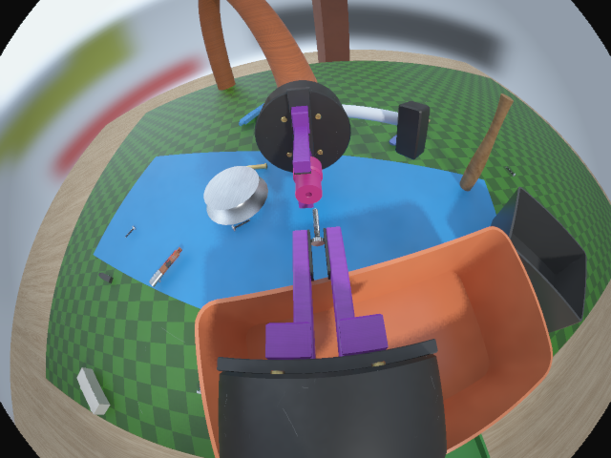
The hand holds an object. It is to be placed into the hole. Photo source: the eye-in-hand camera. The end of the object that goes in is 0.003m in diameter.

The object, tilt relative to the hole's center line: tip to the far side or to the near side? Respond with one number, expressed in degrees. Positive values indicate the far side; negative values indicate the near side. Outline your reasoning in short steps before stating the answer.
If it were straight, the object would be seen about 49° from end-on
It's seen about 56° from end-on
Its back end leans 56 - 49 = 7° to the far side, so its tip points to the near side
Answer: -7

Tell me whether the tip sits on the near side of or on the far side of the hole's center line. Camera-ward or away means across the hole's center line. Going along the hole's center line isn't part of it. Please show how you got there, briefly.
Tip at [315, 209], hole at [308, 194]
Gap along the axis ≈ 8.6 mm
Pushed straight in, it lands at [314, 198]
Its miss has a component of 4.3 px to the far side
Scale that way ≈ 1.19 px/mm
Offset = 4.3 / 1.19 = 3.6 mm
Answer: Far side
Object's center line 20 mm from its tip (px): [317, 242]
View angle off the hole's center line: 45°
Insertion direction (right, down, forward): [-0.02, -0.81, 0.58]
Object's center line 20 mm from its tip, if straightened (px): [317, 239]
